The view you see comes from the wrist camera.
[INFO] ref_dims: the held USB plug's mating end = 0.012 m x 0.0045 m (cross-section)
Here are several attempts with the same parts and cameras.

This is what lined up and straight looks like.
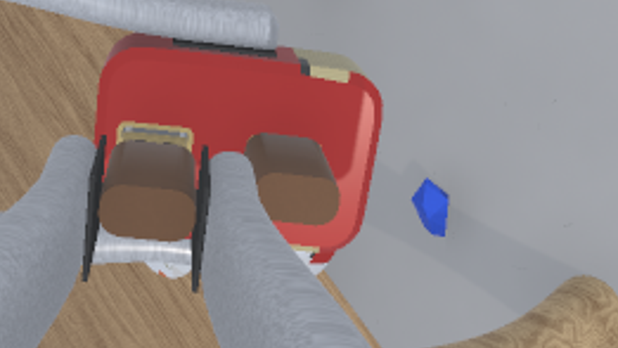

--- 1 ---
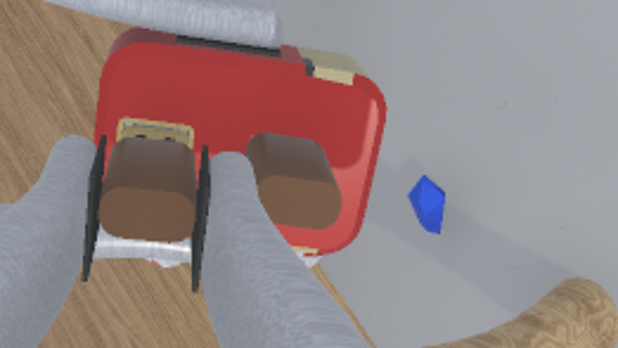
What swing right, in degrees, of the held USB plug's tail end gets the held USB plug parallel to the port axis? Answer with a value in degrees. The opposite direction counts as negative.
0
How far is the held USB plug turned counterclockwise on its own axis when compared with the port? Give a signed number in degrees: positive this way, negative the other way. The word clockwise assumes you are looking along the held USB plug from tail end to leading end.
2
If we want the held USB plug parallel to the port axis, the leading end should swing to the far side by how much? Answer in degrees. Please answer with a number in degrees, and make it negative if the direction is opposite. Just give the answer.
1
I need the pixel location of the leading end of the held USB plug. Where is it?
(155, 139)
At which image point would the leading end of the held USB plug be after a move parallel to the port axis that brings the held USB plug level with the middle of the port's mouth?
(155, 138)

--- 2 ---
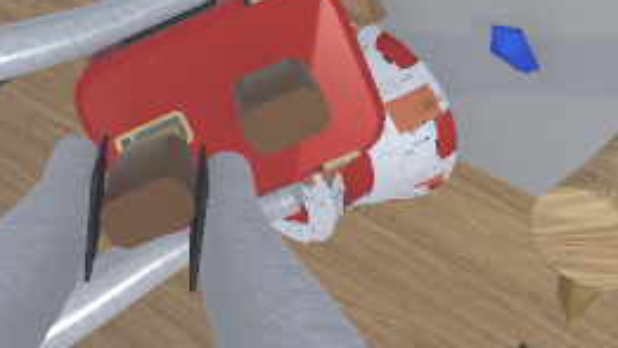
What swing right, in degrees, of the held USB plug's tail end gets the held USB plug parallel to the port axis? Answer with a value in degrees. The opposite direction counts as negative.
0
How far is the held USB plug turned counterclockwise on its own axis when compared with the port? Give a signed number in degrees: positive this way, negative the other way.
0
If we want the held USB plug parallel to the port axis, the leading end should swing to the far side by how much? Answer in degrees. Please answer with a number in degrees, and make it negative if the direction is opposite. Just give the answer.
0
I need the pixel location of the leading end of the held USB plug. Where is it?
(154, 144)
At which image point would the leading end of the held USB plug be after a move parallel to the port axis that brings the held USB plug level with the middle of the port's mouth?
(154, 140)

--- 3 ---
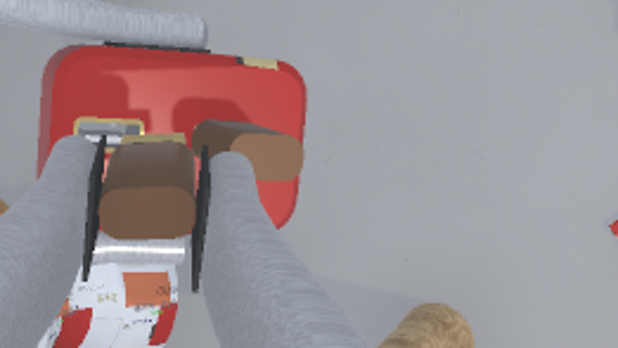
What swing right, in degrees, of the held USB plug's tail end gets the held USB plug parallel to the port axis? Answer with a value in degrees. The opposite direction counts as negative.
16
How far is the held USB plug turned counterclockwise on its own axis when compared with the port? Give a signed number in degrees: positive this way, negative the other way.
9
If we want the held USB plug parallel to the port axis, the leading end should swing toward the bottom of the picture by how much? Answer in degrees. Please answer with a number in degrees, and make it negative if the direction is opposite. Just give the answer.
10
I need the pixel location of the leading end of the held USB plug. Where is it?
(154, 144)
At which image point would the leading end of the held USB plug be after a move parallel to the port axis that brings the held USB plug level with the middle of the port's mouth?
(137, 136)

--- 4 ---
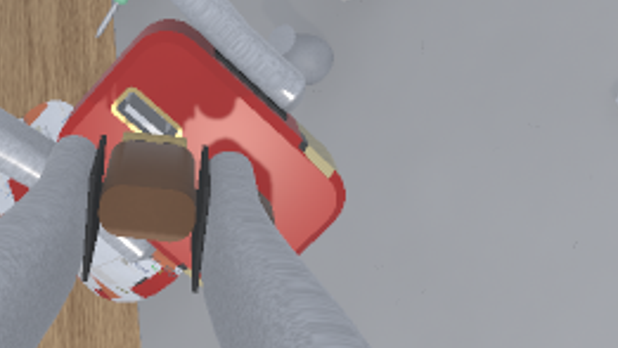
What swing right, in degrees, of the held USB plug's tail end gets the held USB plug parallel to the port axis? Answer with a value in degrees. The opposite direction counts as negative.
-2
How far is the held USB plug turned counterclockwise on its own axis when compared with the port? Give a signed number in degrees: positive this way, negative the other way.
36
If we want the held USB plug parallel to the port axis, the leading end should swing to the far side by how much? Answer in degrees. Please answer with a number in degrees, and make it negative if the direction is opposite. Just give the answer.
1
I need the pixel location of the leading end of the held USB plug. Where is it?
(154, 144)
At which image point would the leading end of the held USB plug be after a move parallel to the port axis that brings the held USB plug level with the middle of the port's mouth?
(157, 130)

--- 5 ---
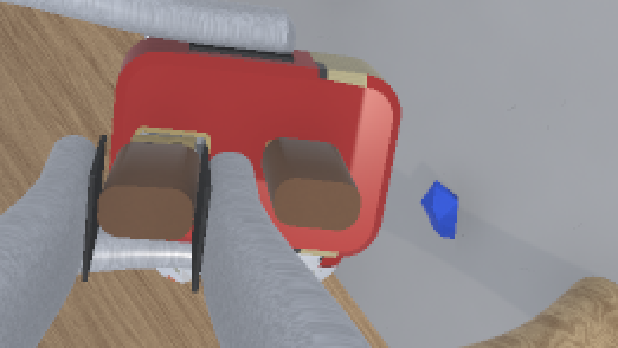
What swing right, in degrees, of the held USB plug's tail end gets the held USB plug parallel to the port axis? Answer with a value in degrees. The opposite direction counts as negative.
4
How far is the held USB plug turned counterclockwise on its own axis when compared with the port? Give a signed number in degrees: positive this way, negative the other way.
4
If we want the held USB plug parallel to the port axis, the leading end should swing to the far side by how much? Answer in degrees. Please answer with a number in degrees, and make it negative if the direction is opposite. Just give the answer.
0
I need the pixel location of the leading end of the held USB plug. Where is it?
(164, 146)
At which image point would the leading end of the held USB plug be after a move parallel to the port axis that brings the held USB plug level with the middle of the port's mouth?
(164, 145)
